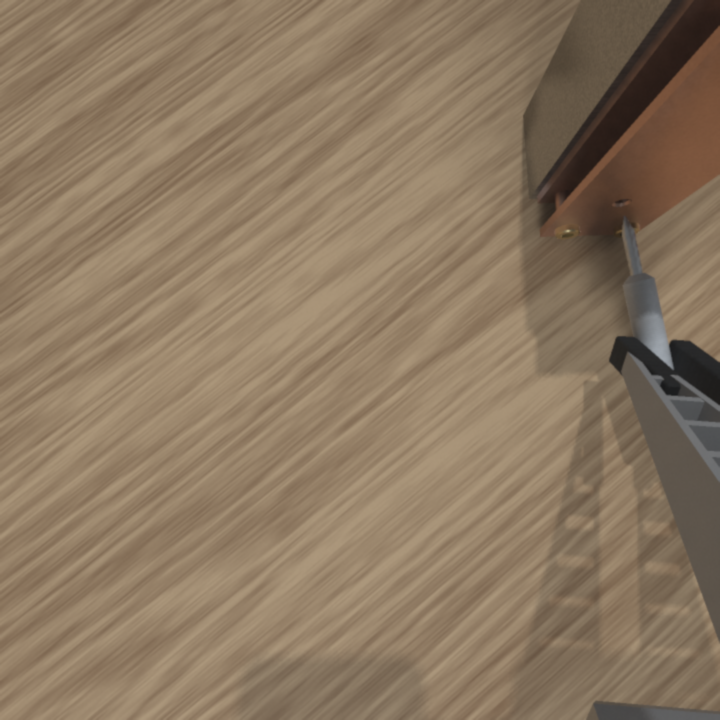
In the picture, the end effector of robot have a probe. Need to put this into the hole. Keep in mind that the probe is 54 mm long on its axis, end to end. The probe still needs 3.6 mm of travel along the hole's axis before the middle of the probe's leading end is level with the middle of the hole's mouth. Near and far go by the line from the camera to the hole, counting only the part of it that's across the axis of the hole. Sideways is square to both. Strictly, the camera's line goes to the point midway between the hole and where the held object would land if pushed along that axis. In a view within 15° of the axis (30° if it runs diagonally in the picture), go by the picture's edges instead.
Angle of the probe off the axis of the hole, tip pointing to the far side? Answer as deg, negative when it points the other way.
-13
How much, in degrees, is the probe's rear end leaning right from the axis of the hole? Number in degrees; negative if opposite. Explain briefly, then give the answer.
Tip at (624, 215)
30 mm back along its center line: (649, 336)
If it were straight, that would be at (636, 337)
The difference has a component of 13.8 px right
At about 4.84 px/mm, that's 13.8 / 4.84 = 2.9 mm
Its rear end leans asin(2.9 / 30) = 6° that way, so its tip points left
Answer: 6
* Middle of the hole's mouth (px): (621, 202)
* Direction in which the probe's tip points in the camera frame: [-0.21, -0.98, -0.01]
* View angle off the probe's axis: 82°
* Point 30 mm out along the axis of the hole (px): (633, 323)
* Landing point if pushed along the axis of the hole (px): (623, 201)
